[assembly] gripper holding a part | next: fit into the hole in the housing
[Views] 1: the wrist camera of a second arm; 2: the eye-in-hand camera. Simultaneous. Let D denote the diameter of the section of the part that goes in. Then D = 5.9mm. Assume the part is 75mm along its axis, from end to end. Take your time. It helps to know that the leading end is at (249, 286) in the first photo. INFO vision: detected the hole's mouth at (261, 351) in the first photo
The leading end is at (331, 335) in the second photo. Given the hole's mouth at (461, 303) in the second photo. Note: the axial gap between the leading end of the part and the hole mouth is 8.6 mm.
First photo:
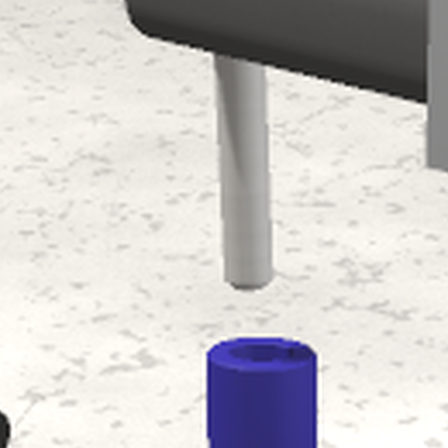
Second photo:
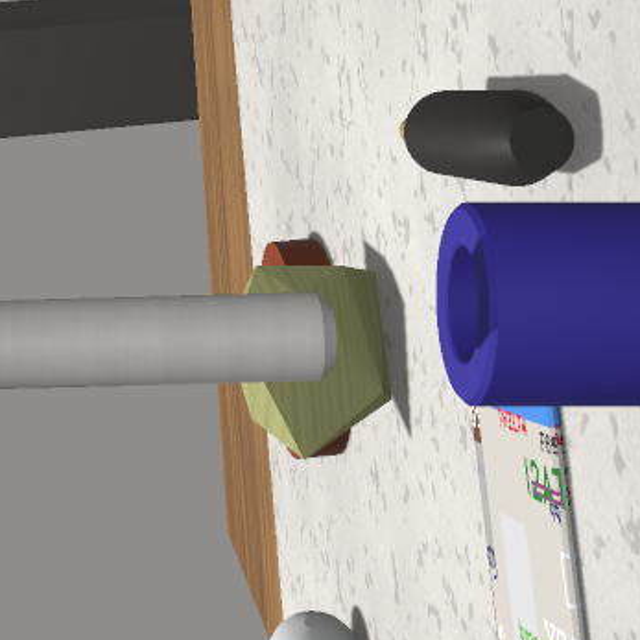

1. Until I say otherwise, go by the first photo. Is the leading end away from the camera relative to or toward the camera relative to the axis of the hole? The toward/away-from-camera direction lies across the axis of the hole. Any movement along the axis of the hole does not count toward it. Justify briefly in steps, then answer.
The first photo: leading end at (249, 286), hole at (261, 351)
The second photo: leading end at (331, 335), hole at (461, 303)
Let g be the gap along the axis, d the offset away from the first photo's camera, and s the offset to the right in the first photo
s ≈ -1.4 mm
In the first photo it looks 7.8 mm out along the axis: 0.96 g + 0.28 d = 7.8
In the second photo it looks 2.1 mm across the axis (down is positive): -0.95 d - 0.32 s = 2.1
Solving: g = 8.6 mm, d = -1.7 mm
=> Toward
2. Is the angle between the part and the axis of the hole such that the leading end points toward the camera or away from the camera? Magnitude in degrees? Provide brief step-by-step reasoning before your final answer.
Leading end at (249, 286)
20 mm back along its center line: (242, 117)
If it were straight, that would be at (247, 116)
The difference has a component of 0.7 px toward the camera
At about 1.78 px/mm, that's 0.7 / 1.78 = 0.4 mm
Its rear end leans asin(0.4 / 20) = 1° that way, so its leading end points away from the camera
=> Away, 1°
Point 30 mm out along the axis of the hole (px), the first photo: (259, 101)
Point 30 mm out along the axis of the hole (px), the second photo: (14, 303)
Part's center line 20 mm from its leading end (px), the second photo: (35, 343)
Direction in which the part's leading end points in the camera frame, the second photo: [1.00, -0.03, -0.02]
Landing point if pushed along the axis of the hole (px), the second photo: (459, 335)
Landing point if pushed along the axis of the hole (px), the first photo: (249, 355)
